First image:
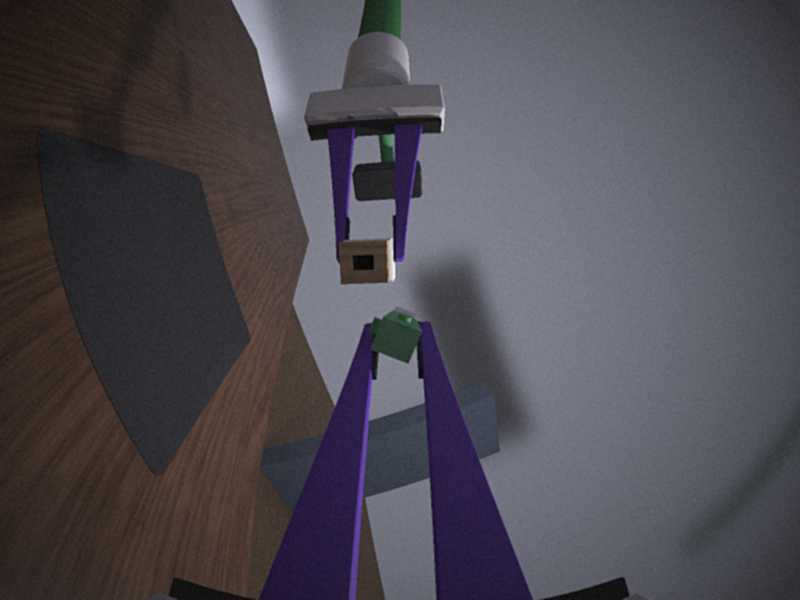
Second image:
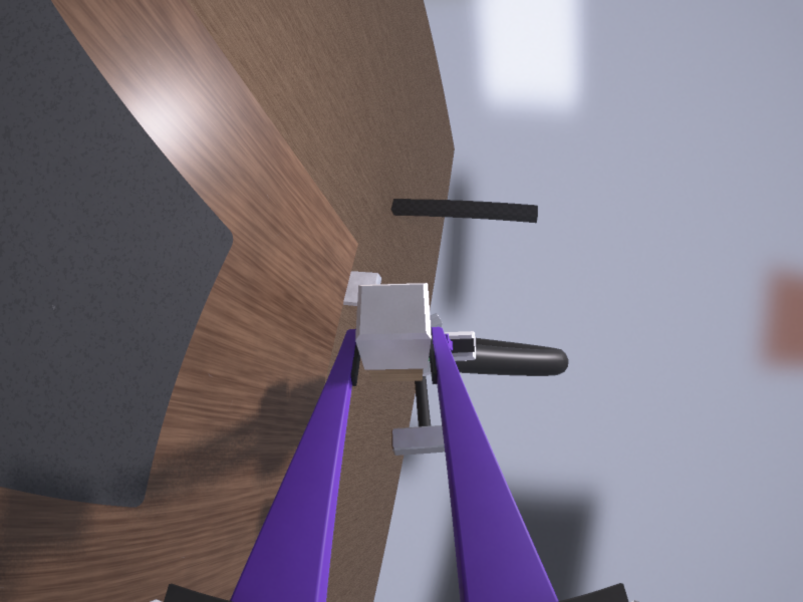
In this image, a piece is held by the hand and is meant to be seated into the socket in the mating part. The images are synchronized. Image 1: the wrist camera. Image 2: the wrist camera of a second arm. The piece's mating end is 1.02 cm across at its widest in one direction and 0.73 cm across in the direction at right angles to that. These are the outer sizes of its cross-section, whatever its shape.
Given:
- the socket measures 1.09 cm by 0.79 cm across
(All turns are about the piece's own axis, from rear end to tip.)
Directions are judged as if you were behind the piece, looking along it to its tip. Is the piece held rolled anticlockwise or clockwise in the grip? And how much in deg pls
clockwise, 23°
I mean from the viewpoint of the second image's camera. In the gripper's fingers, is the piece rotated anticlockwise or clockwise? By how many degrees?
anticlockwise, 23°
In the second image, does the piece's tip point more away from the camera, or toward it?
toward
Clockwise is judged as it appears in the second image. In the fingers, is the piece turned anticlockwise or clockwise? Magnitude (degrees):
anticlockwise, 23°
